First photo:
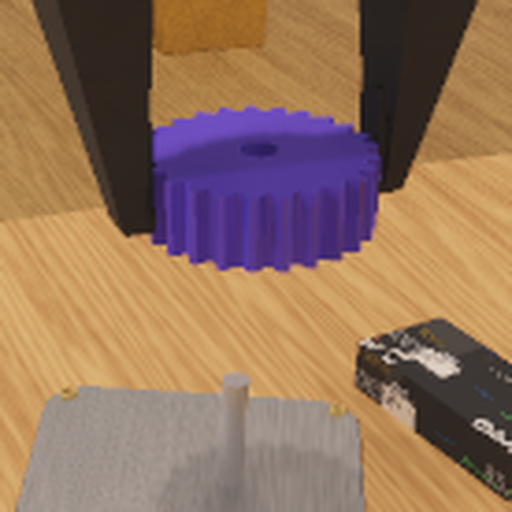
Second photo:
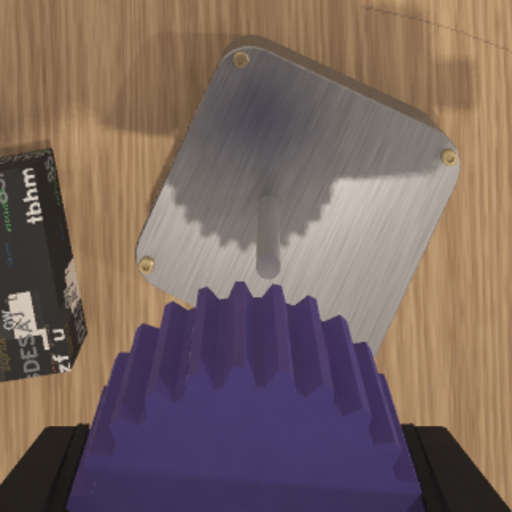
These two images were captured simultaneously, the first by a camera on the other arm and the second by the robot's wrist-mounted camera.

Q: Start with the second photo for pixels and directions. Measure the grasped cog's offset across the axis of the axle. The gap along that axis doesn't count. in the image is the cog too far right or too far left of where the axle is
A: too far left
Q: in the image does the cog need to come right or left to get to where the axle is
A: right
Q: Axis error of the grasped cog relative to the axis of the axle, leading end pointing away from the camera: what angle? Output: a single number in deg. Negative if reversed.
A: -0.4
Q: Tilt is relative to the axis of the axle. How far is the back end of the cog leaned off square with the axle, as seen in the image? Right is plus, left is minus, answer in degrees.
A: 2.5°
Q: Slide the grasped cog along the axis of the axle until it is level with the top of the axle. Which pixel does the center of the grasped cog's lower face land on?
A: (252, 273)
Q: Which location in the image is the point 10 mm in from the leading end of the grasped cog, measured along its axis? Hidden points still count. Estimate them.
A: (246, 503)
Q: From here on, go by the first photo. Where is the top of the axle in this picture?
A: (236, 379)
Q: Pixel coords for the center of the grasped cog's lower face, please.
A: (258, 219)
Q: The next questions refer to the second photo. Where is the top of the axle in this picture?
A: (268, 266)
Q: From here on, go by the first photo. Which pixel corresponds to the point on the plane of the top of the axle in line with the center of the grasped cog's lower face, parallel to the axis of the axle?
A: (249, 373)
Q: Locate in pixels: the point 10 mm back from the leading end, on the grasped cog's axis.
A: (259, 174)
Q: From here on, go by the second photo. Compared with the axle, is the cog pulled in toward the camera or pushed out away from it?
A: Pushed out
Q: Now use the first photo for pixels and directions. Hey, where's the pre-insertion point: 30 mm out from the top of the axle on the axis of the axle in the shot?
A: (243, 253)
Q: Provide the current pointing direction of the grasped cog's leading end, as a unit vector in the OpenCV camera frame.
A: [0.03, 0.84, 0.54]
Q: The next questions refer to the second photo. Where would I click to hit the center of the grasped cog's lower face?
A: (246, 430)
